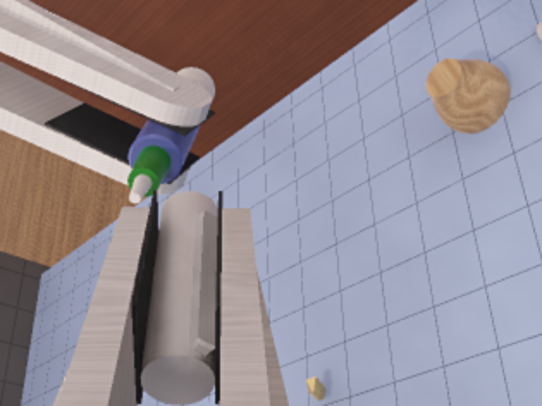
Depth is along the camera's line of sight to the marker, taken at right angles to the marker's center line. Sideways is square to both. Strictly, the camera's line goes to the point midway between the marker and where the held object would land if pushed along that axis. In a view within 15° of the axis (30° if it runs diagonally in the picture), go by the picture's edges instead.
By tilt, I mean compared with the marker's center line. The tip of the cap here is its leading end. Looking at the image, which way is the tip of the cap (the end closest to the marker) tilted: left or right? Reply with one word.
left
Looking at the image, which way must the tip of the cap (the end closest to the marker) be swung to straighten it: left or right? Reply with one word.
right
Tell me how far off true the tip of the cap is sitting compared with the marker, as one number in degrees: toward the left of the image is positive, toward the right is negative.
10°
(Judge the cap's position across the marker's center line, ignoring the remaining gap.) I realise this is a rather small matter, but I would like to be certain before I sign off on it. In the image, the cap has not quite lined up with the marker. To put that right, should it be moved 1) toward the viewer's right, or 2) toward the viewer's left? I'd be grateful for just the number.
2
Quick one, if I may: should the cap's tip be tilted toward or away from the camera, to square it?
Away
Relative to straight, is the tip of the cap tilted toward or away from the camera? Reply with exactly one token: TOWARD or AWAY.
TOWARD
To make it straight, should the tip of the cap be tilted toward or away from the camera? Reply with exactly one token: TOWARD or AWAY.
AWAY
